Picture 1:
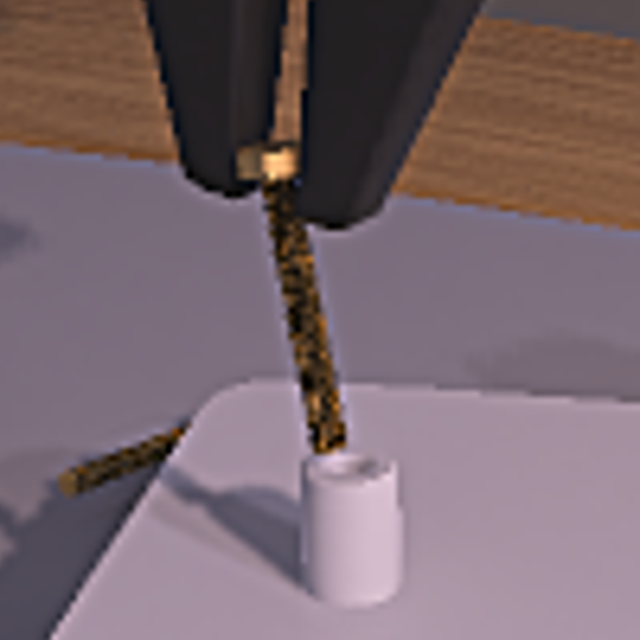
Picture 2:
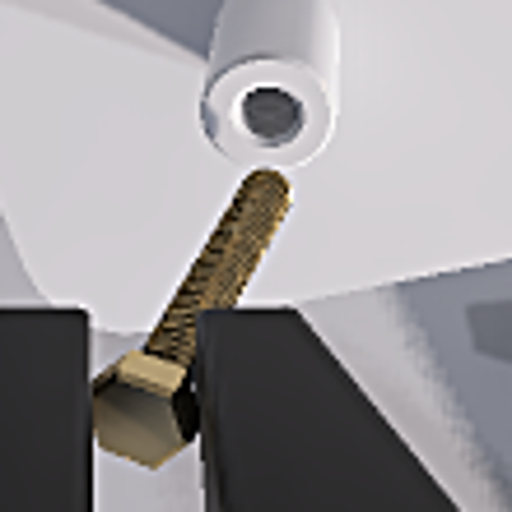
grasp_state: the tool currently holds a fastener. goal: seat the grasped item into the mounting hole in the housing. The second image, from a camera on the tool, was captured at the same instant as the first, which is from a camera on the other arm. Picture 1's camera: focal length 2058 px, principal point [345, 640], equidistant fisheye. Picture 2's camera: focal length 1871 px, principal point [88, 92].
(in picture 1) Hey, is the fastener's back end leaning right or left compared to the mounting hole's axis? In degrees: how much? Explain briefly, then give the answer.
Tip at [330, 448]
30 mm back along its center line: [273, 154]
If it were straight, that would be at [324, 157]
The difference has a component of 51.6 px left
At about 10.54 px/mm, that's 51.6 / 10.54 = 4.9 mm
Its back end leans asin(4.9 / 30) = 9° that way, so its tip points right
Answer: 9° left
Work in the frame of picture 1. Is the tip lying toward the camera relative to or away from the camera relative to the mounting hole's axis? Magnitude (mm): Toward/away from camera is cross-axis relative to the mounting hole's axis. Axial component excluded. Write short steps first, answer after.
Picture 1: tip at [330, 448], mounting hole at [348, 464]
Picture 2: tip at [268, 190], mounting hole at [267, 115]
Let g be the gap along the axis, d the offset away from picture 1's camera, and s the offset to the right in picture 1
s ≈ -1.8 mm
In picture 1 it looks 1.6 mm out along the axis: 0.91 g + 0.41 d = 1.6
In picture 2 it looks 5.5 mm out along the axis: 0.47 g - 0.73 d - 0.49 s = 5.5
Solving: g = 3.6 mm, d = -4.0 mm
Answer: 4.0 mm toward
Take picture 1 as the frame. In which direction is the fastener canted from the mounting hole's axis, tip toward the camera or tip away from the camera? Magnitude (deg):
8° toward
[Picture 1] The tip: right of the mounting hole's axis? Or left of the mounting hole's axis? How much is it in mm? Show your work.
Tip at [330, 448], mounting hole at [348, 464]
Gap along the axis ≈ 3.6 mm
Pushed straight in, it lands at [331, 480]
Its miss has a component of 18.2 px left
Scale that way ≈ 9.88 px/mm
Offset = 18.2 / 9.88 = 1.8 mm
Answer: 1.8 mm left
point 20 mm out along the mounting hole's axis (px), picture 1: [346, 279]
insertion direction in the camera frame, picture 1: [0.01, 0.87, 0.49]
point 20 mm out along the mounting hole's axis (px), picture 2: [251, 259]
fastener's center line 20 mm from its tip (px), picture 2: [188, 329]
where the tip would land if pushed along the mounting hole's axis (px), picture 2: [271, 166]
